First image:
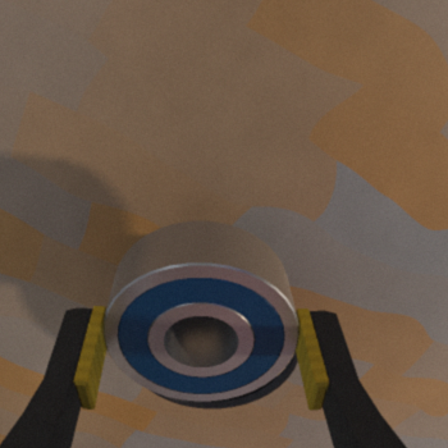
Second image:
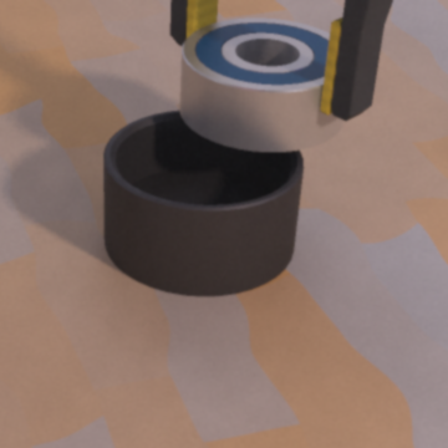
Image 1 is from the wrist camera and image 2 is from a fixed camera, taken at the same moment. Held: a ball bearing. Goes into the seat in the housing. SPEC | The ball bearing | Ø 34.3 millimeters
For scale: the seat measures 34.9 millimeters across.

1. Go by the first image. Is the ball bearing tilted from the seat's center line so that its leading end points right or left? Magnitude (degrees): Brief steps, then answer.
Leading end at [201, 296]
10 mm back along its center line: [201, 331]
If it were straight, that would be at [201, 331]
The difference has a component of 0.0 px left
At about 5.63 px/mm, that's 0.0 / 5.63 = 0.0 mm
Its rear end leans asin(0.0 / 10) = 0° that way
So: 0 degrees
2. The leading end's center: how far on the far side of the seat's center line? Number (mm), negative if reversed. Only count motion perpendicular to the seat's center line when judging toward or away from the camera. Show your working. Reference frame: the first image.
The first image: leading end at [201, 296], seat at [213, 359]
The second image: leading end at [262, 111], seat at [203, 155]
Let g be the gap along the axis, d the offset away from the first image's camera, and s the offset to the right in the first image
s ≈ -2.3 mm
In the first image it looks -12.3 mm out along the axis: 0.74 g + 0.67 d + 0.01 s = -12.3
In the second image it looks 9.6 mm out along the axis: 0.87 g - 0.37 d - 0.32 s = 9.6
Solving: g = 1.6 mm, d = -20.1 mm
So: -20.1
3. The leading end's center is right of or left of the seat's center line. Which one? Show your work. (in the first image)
Leading end at [201, 296], seat at [213, 359]
Gap along the axis ≈ 1.7 mm
Pushed straight in, it lands at [201, 290]
Its miss has a component of 10.9 px left
Scale that way ≈ 4.75 px/mm
Offset = 10.9 / 4.75 = 2.3 mm
So: Left
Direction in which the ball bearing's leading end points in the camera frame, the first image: [-0.09, -0.44, 0.90]
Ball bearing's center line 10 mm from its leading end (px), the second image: [266, 65]
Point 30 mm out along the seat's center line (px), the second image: [211, 6]
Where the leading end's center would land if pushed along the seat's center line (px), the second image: [261, 118]
